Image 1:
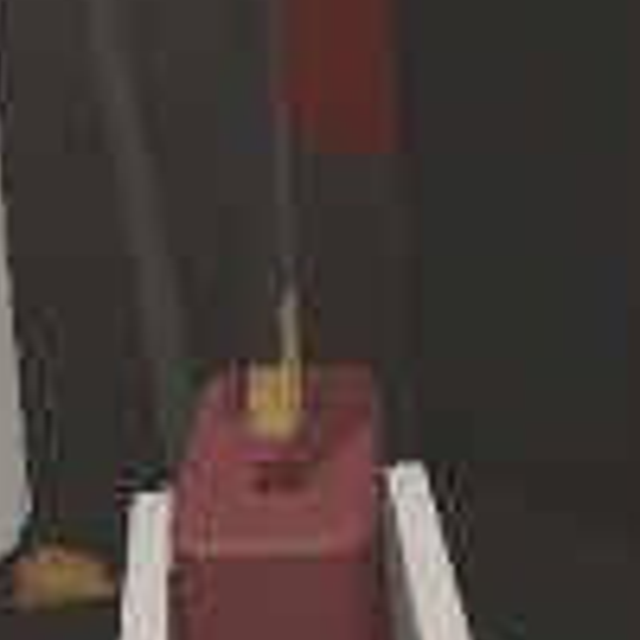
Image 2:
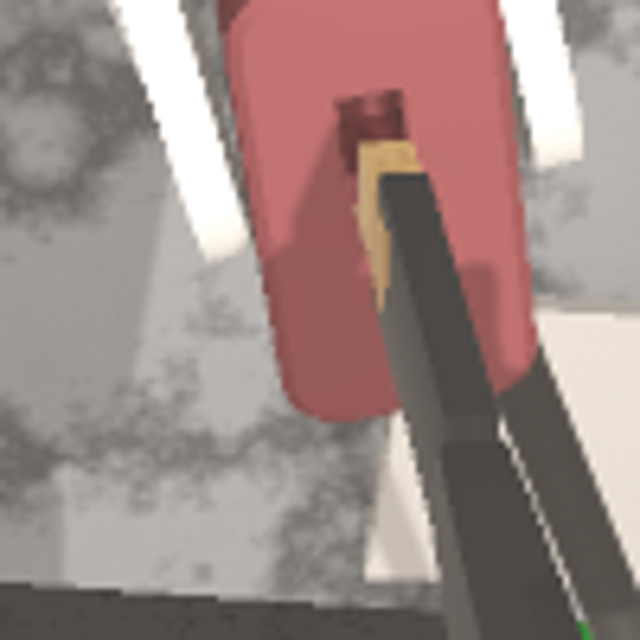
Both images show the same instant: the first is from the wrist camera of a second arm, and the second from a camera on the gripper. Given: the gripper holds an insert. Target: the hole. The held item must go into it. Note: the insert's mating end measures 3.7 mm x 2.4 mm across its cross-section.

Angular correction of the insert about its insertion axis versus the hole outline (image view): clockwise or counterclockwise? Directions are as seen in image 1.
counterclockwise
